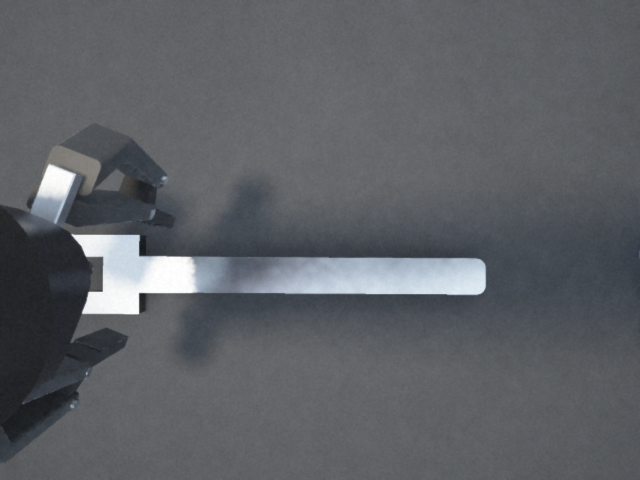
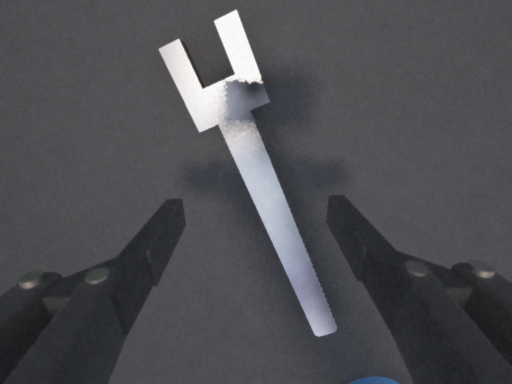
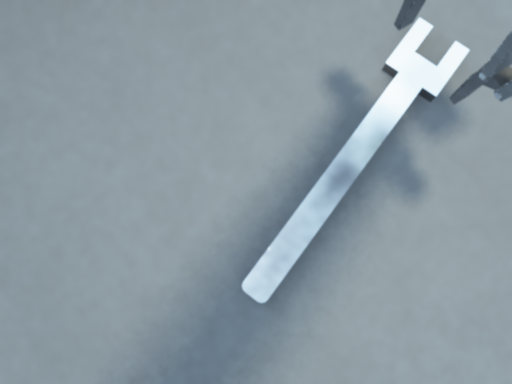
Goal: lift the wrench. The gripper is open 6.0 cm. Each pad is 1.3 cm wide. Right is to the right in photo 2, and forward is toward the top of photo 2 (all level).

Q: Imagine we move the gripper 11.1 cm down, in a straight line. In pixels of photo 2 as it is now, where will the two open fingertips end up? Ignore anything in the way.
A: (218, 149) and (290, 147)

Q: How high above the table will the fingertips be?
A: -0.7 cm

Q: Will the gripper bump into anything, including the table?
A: Yes
